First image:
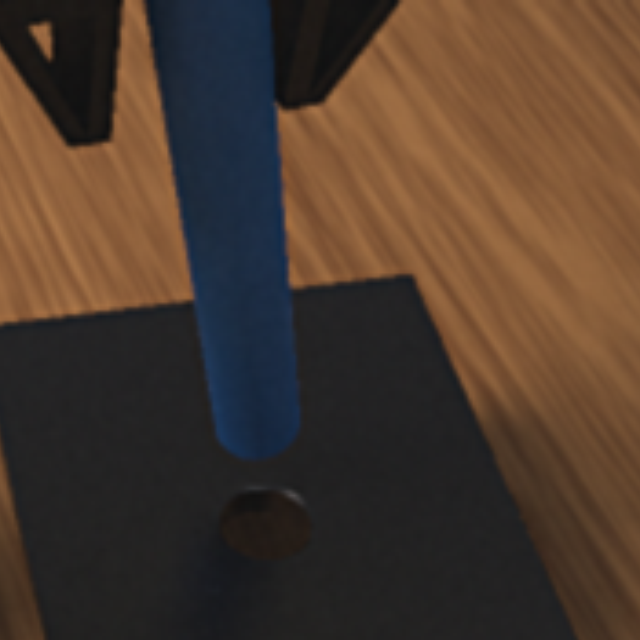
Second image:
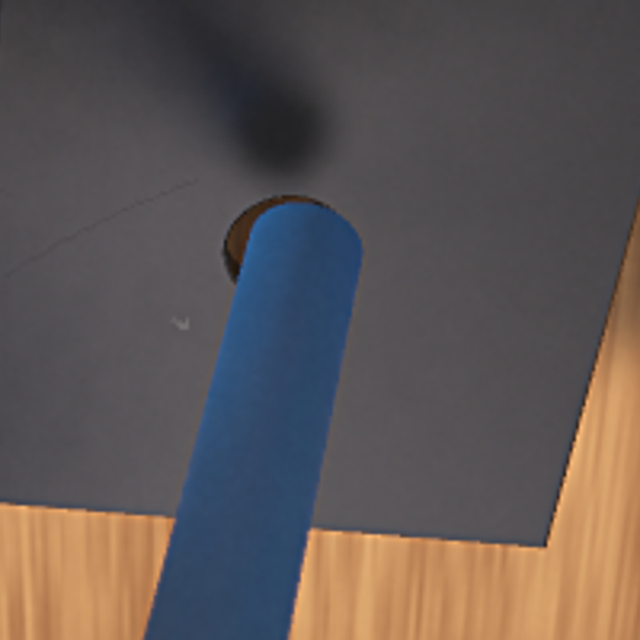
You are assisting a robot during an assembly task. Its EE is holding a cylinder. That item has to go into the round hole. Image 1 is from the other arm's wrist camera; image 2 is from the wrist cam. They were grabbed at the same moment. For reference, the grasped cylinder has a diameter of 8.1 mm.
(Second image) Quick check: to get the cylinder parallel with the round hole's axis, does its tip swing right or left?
left

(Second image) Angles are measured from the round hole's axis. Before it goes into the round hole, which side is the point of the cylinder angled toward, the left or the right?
It's angled toward the right.

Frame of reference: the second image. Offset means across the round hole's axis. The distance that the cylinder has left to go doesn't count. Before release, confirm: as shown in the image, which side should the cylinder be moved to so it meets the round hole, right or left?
Left

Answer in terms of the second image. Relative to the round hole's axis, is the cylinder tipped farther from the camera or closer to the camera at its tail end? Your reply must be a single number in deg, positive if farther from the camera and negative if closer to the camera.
6.1

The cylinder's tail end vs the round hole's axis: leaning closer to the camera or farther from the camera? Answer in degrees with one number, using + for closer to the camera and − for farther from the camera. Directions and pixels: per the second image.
-6.1

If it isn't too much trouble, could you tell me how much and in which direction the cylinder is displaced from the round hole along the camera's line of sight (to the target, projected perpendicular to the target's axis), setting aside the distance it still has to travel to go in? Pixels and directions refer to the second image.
5.3 mm toward the camera

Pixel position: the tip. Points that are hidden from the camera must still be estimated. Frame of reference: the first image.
[257, 422]

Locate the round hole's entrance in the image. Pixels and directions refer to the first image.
[265, 522]

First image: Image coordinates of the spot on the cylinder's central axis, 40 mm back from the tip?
[219, 106]

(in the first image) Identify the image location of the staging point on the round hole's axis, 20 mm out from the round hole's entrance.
[291, 363]

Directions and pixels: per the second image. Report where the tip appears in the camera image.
[305, 246]

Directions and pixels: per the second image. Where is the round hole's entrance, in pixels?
[287, 250]

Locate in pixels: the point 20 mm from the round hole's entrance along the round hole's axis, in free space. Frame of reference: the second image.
[317, 409]

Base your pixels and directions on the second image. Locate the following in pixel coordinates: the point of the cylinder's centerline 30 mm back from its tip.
[231, 571]

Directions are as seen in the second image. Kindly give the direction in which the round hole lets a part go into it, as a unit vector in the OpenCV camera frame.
[0.00, -0.45, 0.89]

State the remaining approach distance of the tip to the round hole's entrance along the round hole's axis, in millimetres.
8.1 mm

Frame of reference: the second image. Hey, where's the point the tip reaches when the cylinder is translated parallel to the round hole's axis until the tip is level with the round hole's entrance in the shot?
[293, 189]

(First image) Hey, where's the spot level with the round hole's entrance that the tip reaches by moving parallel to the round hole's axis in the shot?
[248, 482]

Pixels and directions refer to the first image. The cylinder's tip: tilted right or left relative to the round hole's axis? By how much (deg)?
right, 8.4°

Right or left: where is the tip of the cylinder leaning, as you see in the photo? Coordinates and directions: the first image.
right
